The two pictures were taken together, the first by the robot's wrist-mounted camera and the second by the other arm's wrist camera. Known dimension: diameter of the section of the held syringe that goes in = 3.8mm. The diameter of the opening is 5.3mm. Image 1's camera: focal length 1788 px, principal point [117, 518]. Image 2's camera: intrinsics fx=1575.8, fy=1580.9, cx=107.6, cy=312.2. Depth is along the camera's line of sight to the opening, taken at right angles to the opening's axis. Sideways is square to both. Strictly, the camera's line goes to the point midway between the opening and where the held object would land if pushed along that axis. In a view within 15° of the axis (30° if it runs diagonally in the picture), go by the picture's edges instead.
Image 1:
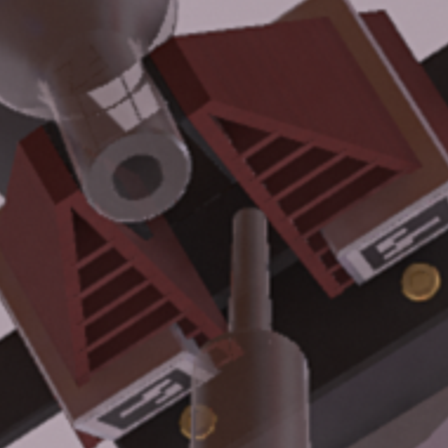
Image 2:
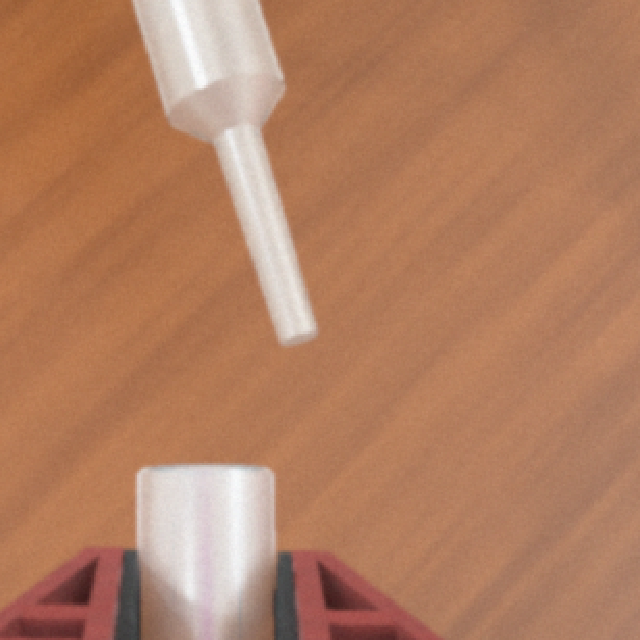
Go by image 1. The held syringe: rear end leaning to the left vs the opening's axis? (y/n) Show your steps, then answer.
Tip at [249, 220]
20 mm back along its center line: [249, 365]
If it were straight, that would be at [315, 354]
The difference has a component of 63.9 px to the left
At about 11.6 px/mm, that's 63.9 / 11.6 = 5.5 mm
Its rear end leans asin(5.5 / 20) = 16° that way, so its tip points to the right
Final answer: yes
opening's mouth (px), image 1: [138, 177]
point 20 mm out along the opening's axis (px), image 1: [191, 303]
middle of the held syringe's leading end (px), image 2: [299, 338]
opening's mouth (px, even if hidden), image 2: [205, 469]
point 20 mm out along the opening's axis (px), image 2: [203, 224]
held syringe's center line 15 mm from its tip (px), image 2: [246, 166]
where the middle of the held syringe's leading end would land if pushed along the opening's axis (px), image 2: [302, 465]
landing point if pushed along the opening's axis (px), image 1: [221, 162]
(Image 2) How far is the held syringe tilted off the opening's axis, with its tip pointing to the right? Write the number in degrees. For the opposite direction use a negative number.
15
